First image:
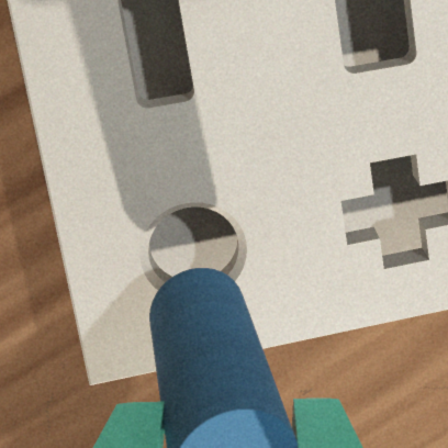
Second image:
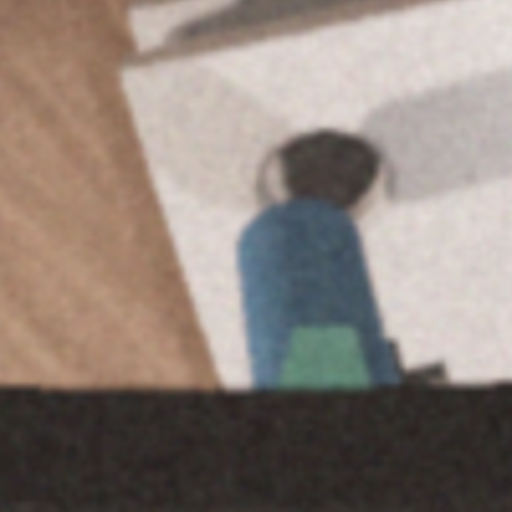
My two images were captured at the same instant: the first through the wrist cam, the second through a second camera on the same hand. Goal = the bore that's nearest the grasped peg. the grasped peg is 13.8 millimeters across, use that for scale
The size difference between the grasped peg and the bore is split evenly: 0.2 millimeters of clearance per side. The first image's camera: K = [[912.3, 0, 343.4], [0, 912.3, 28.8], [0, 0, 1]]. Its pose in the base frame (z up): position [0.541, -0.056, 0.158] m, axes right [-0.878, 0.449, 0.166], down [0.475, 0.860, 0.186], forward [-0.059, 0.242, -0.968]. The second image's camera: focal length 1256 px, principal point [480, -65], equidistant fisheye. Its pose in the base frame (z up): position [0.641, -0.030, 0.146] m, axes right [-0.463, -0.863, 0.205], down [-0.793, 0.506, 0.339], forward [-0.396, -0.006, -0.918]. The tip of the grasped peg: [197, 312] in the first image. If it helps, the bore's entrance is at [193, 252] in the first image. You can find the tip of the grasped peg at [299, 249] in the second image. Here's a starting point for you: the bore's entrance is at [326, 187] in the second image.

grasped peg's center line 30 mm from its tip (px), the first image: [227, 432]
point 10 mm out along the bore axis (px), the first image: [194, 281]
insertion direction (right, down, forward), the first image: [-0.17, -0.19, 0.97]
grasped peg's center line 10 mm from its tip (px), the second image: [310, 311]
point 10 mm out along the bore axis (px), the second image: [335, 234]
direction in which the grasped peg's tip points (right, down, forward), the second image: [-0.23, -0.43, 0.87]
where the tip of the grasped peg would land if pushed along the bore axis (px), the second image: [291, 193]
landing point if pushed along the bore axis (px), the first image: [196, 276]
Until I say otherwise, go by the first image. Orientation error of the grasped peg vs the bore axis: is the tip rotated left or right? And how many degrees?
left, 6°
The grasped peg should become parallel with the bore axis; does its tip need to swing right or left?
right
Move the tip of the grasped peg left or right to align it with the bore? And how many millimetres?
0 mm
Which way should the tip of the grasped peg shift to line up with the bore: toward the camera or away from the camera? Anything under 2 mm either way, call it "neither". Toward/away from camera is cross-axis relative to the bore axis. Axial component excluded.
toward
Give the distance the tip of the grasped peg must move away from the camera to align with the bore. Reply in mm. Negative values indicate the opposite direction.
-4
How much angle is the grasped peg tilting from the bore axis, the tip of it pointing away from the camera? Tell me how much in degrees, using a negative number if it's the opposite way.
1
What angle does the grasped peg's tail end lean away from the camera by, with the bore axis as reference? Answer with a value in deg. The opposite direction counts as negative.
-1
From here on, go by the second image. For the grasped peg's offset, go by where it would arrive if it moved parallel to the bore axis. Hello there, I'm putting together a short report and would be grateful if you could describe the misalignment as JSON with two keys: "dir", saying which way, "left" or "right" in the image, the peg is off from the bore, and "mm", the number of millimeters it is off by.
{"dir": "left", "mm": 4}
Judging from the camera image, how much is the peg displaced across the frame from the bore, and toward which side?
4 mm toward the left
